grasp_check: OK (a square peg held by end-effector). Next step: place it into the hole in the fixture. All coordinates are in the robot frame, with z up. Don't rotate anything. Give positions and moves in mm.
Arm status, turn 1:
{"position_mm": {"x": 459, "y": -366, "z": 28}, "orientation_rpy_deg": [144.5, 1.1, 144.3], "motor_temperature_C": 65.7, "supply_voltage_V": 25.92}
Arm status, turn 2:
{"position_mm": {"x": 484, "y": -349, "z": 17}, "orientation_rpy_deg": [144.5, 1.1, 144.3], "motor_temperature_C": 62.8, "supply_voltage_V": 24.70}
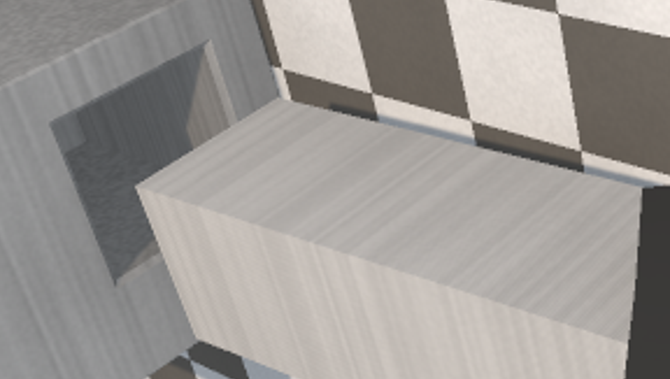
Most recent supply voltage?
24.70 V
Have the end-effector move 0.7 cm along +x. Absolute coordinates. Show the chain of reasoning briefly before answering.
Now at {"x": 484, "y": -349, "z": 17}
Move by {"x": 7, "y": 0, "z": 0}
x: 484 + 7 = 491
y: -349 + 0 = -349
z: 17 + 0 = 17
So: {"x": 491, "y": -349, "z": 17}
